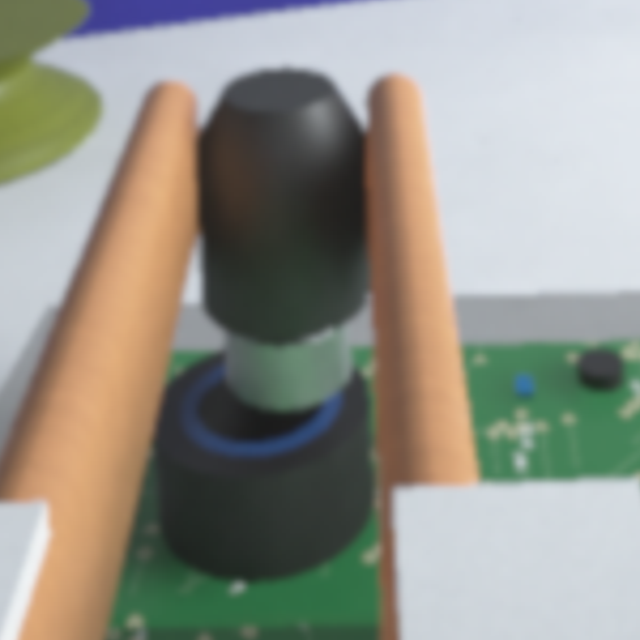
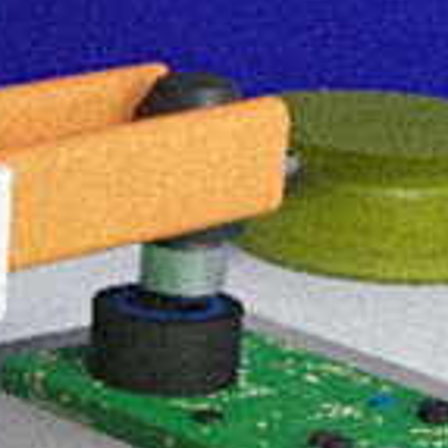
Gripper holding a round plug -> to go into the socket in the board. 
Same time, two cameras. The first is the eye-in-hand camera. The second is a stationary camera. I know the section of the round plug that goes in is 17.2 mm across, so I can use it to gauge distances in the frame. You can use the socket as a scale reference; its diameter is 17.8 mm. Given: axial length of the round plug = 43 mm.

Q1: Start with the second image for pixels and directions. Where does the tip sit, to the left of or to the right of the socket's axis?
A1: right
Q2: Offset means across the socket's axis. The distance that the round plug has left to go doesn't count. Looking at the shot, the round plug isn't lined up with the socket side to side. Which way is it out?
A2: Right
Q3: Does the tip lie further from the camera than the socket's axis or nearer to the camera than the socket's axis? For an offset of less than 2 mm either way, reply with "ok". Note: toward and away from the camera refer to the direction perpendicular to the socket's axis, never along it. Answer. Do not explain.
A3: nearer
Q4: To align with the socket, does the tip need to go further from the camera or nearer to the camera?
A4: further
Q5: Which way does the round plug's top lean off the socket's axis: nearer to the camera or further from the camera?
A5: nearer
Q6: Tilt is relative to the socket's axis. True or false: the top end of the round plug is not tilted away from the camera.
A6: True
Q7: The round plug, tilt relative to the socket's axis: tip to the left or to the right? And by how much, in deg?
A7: 0°
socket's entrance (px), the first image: [261, 402]
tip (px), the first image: [289, 385]
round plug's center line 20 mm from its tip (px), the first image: [284, 250]
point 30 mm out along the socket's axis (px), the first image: [246, 198]
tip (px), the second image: [181, 294]
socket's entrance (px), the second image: [168, 302]
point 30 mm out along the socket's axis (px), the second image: [177, 154]
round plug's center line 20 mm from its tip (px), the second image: [188, 196]
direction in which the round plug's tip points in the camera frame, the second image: [-0.08, 0.94, 0.32]
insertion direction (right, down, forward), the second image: [-0.07, 0.96, 0.28]
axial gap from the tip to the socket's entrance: 3 mm
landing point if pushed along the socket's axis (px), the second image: [180, 307]
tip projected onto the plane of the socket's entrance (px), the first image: [290, 404]
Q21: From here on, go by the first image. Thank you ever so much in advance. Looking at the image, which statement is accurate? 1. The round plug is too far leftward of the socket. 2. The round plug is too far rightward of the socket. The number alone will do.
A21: 2
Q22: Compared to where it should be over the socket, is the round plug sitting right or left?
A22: right
